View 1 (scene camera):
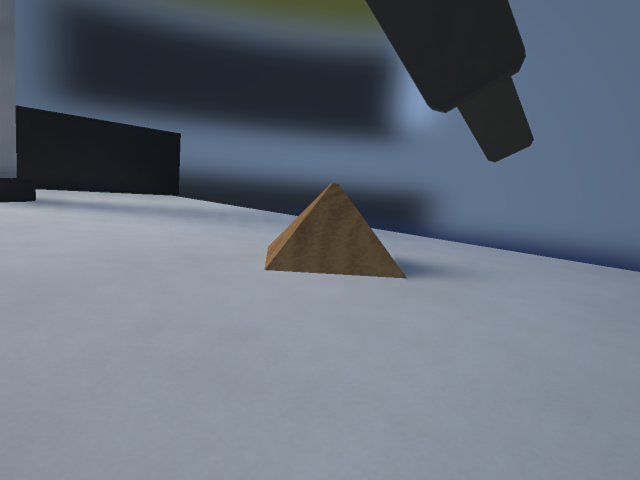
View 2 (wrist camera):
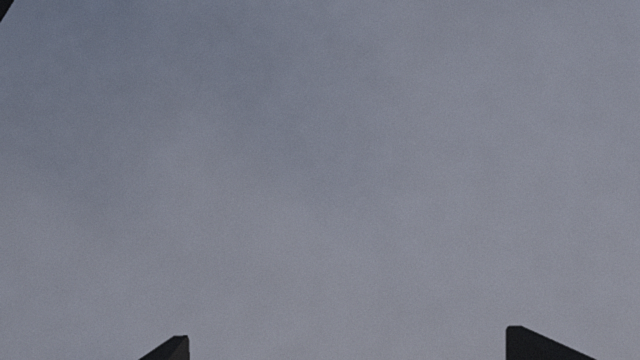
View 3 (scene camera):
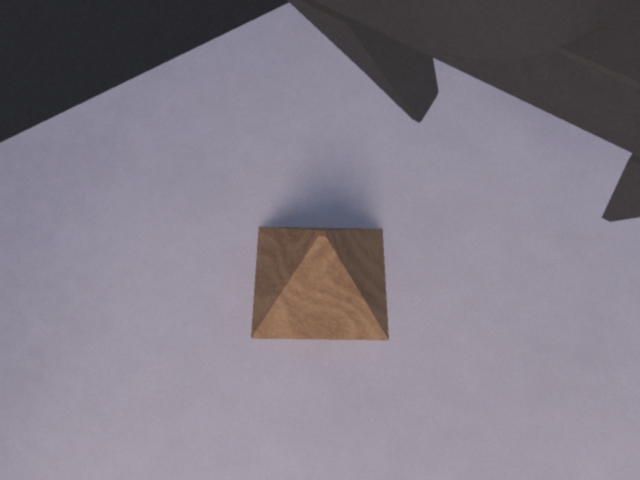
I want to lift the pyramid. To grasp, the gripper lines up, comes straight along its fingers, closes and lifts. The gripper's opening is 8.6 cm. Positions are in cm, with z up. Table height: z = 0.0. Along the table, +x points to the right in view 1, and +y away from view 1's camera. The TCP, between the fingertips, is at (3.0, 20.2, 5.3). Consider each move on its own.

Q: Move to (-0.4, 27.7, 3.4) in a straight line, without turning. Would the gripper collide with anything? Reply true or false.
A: false

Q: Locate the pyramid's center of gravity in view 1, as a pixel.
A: (329, 240)

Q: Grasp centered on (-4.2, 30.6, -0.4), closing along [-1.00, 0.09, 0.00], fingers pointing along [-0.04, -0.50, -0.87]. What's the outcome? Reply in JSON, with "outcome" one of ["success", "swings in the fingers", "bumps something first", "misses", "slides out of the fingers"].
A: {"outcome": "bumps something first"}

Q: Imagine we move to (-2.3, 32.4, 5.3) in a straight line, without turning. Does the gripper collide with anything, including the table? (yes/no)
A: no
